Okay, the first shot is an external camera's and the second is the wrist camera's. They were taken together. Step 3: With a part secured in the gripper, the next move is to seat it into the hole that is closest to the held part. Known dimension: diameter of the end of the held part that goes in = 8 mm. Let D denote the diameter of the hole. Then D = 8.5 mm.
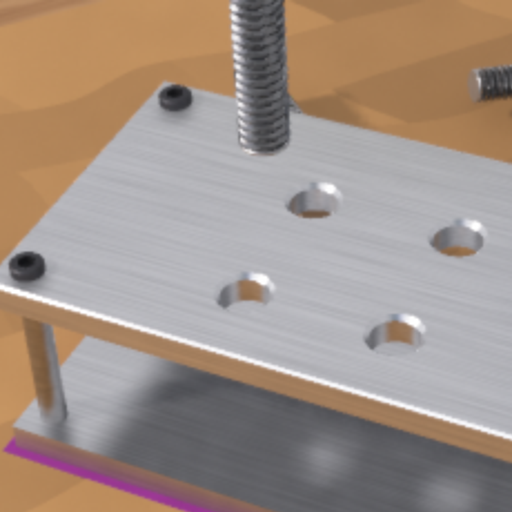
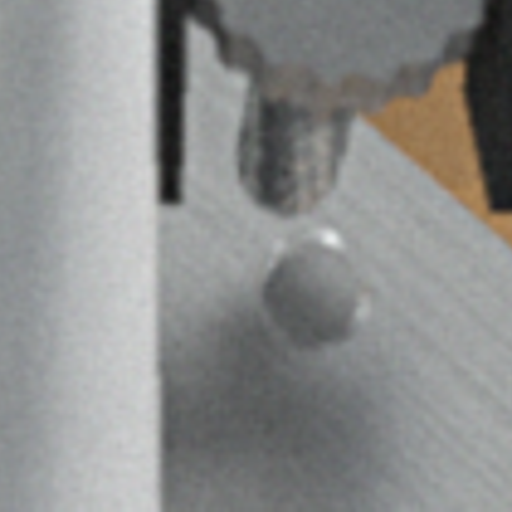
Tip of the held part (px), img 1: x=264, y=142
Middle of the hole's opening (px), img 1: x=244, y=292
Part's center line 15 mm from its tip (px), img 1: x=259, y=55
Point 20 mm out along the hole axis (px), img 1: x=237, y=192
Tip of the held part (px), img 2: x=286, y=166
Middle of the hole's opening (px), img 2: x=312, y=288
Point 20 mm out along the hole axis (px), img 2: x=330, y=231
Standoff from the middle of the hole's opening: 30 mm
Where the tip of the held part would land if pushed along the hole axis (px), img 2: x=264, y=258
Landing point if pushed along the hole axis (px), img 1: x=273, y=296
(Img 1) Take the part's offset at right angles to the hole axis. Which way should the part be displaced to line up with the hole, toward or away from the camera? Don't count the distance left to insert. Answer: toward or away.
away
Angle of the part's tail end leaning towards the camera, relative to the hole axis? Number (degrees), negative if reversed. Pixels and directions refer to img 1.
0
